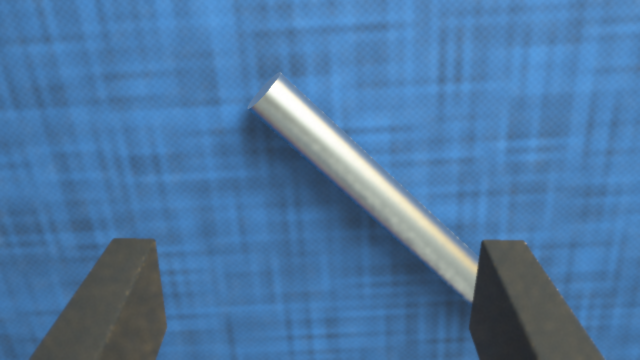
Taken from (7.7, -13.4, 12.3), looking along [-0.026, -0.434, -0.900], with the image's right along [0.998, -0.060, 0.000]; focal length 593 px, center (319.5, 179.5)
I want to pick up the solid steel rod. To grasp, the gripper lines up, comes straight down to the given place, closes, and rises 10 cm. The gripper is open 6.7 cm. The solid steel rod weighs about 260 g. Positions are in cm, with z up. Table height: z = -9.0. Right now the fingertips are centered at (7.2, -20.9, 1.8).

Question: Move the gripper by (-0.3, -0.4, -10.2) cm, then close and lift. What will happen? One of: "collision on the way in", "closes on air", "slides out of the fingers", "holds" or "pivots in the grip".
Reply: holds

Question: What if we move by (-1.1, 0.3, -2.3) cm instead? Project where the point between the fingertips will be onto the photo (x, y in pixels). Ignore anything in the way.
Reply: (272, 221)

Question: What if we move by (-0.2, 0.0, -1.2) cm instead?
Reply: (308, 256)

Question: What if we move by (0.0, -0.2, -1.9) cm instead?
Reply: (319, 245)

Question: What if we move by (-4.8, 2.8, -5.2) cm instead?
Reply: (137, 97)
